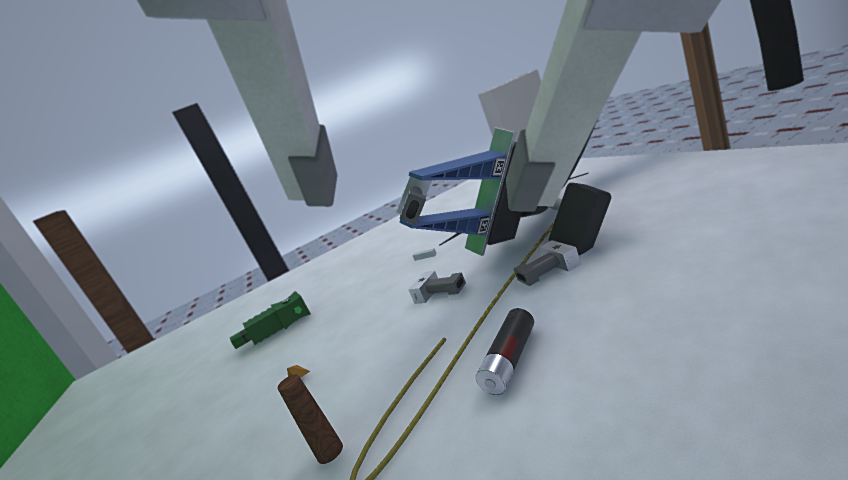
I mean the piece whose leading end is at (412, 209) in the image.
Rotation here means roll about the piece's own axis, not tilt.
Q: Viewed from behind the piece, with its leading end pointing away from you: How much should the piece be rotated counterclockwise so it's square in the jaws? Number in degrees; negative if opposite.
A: -10

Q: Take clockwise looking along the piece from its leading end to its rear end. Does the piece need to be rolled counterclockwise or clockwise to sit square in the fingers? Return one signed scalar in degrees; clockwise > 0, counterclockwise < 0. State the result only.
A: -10
